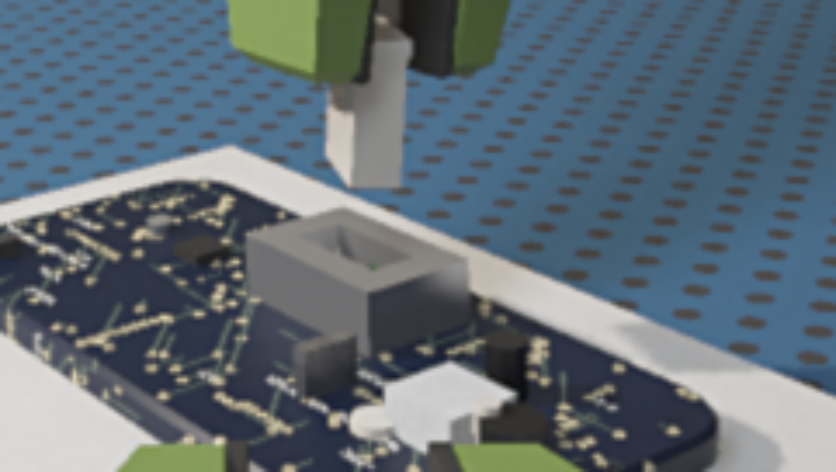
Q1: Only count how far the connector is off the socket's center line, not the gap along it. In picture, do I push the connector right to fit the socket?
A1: No
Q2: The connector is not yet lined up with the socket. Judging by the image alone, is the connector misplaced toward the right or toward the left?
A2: Toward the right
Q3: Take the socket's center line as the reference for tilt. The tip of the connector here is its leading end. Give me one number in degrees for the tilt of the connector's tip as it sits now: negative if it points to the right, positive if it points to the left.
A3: +4°
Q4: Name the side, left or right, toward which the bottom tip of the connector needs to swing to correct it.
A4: right
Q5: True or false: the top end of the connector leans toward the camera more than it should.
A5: False
